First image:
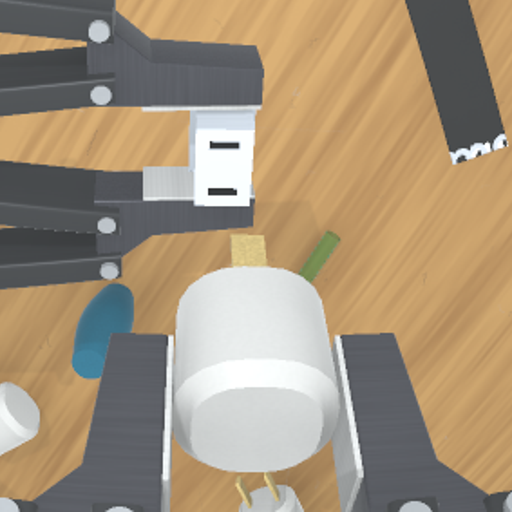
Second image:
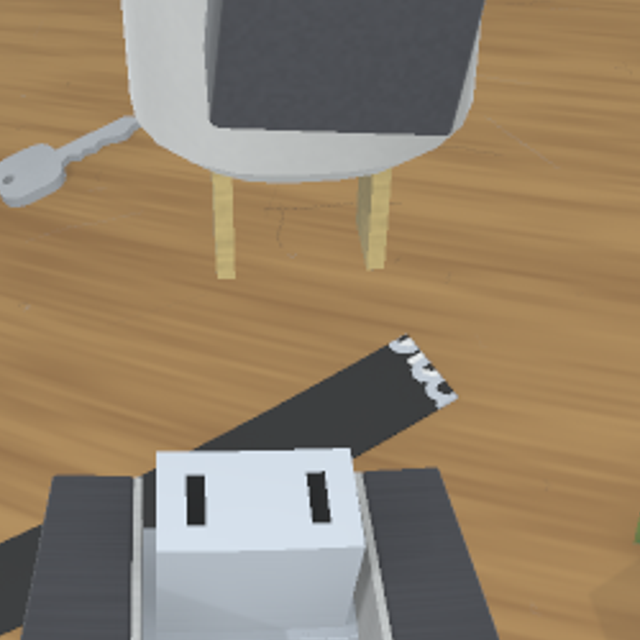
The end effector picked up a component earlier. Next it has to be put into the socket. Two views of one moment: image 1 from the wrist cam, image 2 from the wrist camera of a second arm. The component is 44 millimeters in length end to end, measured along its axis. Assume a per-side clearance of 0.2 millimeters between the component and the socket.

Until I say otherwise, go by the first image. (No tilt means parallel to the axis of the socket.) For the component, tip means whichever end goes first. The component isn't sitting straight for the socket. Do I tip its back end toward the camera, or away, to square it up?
Away
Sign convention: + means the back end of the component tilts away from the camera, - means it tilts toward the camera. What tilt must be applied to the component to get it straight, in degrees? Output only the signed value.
+4
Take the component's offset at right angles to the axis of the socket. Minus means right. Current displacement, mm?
-3.4 mm
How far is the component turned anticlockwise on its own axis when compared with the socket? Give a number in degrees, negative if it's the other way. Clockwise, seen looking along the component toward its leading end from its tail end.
0
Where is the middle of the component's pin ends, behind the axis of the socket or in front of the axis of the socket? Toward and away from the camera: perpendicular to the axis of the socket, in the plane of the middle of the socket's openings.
Behind
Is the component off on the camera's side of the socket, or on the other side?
the other side
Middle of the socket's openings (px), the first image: (223, 169)
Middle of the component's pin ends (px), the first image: (245, 263)
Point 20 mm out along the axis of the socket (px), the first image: (225, 222)
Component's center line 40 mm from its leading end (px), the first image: (255, 412)
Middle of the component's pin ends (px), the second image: (297, 253)
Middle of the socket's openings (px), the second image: (257, 499)
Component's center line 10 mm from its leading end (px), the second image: (298, 161)
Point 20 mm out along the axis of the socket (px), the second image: (271, 369)
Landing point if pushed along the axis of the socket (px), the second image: (272, 471)
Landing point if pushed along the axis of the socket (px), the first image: (239, 175)
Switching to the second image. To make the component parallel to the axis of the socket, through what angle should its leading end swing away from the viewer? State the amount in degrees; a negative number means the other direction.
-1
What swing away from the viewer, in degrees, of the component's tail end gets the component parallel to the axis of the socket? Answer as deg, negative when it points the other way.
1
